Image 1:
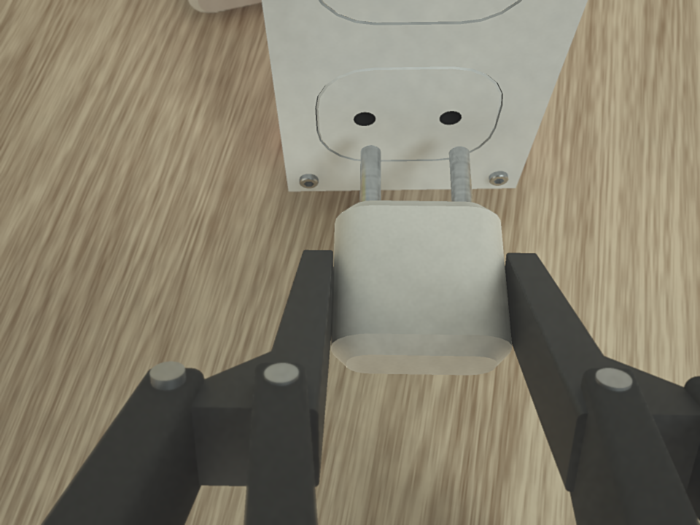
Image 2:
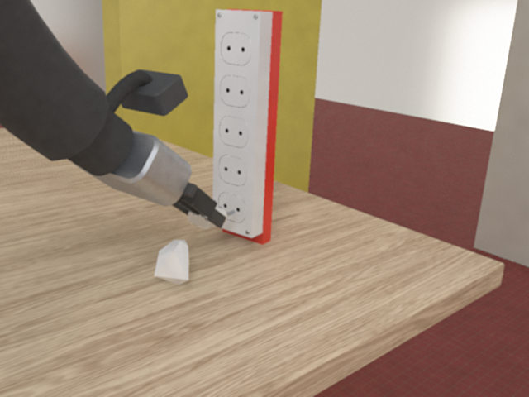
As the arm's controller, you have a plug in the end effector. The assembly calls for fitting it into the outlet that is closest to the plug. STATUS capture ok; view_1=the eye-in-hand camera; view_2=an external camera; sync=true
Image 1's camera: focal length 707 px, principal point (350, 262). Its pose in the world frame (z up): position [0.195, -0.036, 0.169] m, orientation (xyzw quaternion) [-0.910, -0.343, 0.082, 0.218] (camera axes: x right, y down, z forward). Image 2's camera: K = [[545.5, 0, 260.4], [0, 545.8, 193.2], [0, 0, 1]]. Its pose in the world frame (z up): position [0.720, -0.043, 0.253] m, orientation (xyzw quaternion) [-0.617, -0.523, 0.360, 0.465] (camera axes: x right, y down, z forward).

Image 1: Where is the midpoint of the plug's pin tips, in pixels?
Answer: (414, 150)

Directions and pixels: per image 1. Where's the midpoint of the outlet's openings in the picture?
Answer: (407, 118)

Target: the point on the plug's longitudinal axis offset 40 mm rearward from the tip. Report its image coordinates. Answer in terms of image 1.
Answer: (419, 322)

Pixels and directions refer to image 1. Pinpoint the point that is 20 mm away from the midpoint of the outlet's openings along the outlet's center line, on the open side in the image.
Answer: (412, 195)

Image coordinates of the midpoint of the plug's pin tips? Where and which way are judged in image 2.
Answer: (227, 209)

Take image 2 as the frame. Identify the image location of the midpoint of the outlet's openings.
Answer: (231, 207)

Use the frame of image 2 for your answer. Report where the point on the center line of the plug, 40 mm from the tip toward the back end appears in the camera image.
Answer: (202, 218)

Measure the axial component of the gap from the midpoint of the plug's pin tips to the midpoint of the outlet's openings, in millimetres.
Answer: 8.6 mm

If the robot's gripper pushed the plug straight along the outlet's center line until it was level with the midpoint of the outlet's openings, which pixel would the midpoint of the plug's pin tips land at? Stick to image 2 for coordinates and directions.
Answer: (232, 207)

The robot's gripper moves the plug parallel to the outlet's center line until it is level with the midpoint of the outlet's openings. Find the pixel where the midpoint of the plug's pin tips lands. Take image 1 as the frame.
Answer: (412, 118)

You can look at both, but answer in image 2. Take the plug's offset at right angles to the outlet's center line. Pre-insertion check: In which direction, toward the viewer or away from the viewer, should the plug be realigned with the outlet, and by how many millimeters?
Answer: Away from the viewer, 1.0 mm

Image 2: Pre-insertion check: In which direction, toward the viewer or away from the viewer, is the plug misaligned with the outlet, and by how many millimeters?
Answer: Toward the viewer, 1.0 mm

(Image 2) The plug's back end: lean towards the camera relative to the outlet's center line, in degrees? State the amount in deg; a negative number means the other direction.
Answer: -2

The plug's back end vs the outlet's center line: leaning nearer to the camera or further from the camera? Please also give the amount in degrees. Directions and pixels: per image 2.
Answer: further, 2°

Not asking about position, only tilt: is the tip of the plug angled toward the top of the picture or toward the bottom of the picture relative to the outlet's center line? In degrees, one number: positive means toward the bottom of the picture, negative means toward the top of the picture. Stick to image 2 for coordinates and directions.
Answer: 1
